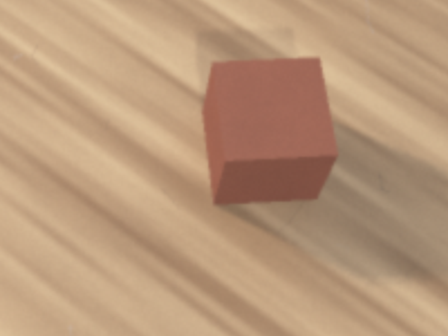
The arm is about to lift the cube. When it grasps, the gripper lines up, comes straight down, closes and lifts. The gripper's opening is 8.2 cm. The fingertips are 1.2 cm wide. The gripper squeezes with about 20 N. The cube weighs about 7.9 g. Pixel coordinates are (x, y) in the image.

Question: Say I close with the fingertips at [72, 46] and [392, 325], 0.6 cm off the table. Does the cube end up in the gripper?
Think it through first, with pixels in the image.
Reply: Way in: clear.
The fingers overlap it by 1.4 cm from their tips.
They meet a corner or a slope.
That's too steep for friction to hold.
Answer: No
